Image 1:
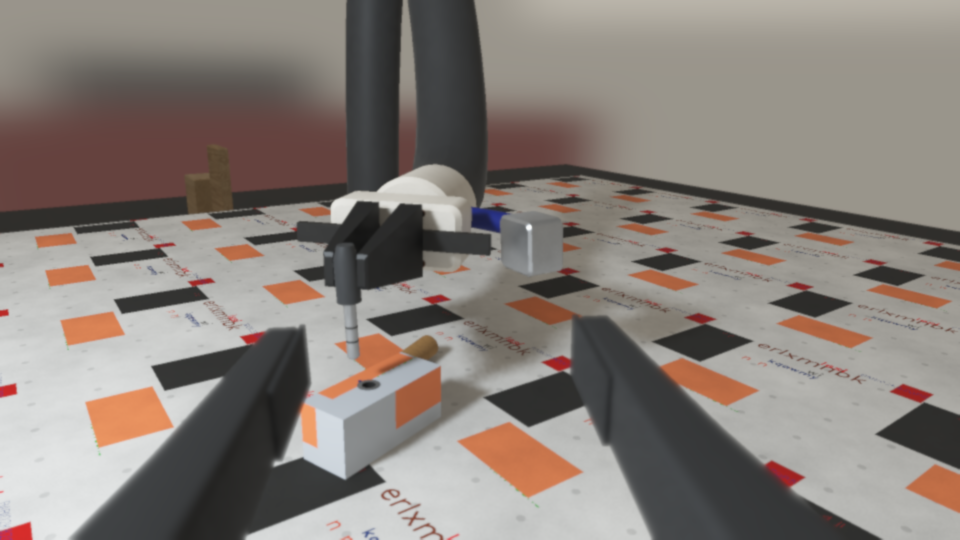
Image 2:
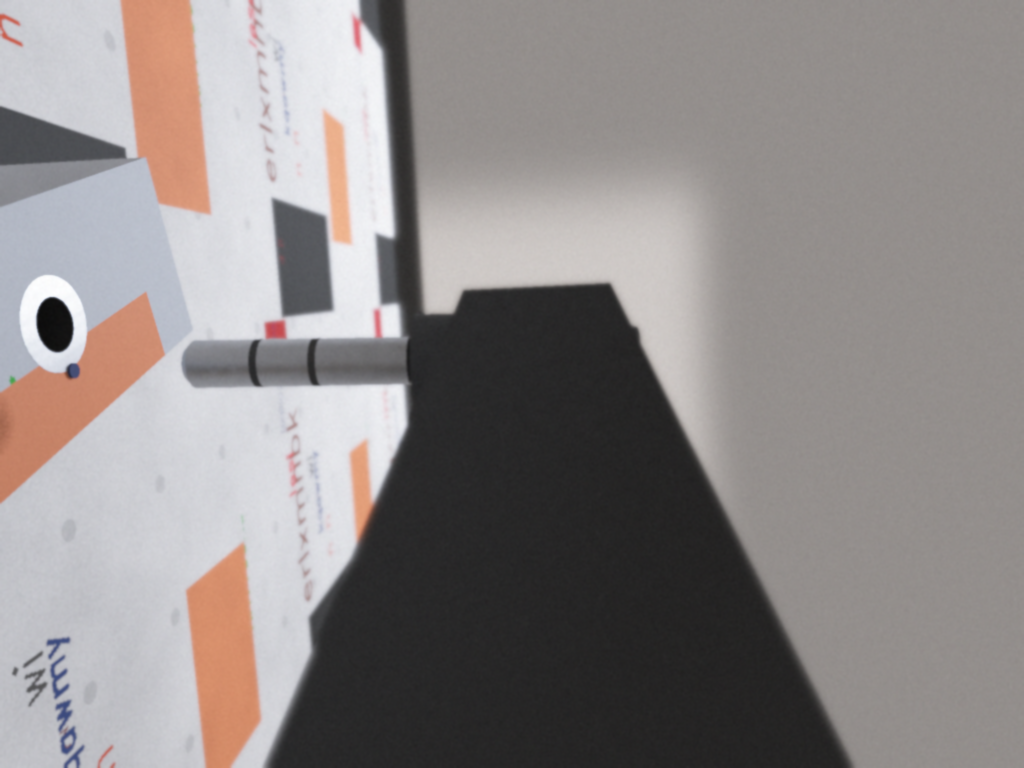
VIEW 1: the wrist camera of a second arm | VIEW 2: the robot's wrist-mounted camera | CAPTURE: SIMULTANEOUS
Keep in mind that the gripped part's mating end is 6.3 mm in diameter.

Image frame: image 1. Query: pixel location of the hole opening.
(368, 384)
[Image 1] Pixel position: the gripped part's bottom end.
(353, 357)
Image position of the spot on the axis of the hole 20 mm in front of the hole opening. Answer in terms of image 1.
(367, 348)
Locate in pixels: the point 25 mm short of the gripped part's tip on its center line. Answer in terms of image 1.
(350, 311)
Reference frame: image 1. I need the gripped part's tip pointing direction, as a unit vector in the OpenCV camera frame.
[0.02, 0.96, 0.28]
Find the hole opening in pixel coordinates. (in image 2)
(55, 324)
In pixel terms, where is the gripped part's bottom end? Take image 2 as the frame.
(189, 364)
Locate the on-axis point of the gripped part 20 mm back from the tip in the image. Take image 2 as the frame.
(340, 361)
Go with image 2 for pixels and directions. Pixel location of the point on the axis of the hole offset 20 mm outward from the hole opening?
(212, 317)
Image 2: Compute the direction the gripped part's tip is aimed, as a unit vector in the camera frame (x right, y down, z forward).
[-1.00, 0.02, 0.02]
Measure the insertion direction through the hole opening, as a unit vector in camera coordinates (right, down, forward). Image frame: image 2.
[-1.00, 0.04, 0.05]
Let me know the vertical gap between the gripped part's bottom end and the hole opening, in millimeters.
14.0
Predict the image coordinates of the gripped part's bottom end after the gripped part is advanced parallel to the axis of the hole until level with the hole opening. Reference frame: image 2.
(86, 368)
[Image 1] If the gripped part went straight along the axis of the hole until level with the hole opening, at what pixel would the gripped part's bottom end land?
(354, 382)
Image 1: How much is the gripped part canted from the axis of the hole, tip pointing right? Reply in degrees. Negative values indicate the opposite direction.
2
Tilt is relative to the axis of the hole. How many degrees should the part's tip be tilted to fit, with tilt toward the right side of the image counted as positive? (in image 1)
-2°
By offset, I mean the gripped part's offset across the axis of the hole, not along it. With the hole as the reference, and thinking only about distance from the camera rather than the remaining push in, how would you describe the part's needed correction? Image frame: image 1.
Closer to the camera
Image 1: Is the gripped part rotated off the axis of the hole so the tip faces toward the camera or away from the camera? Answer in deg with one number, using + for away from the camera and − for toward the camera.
-1
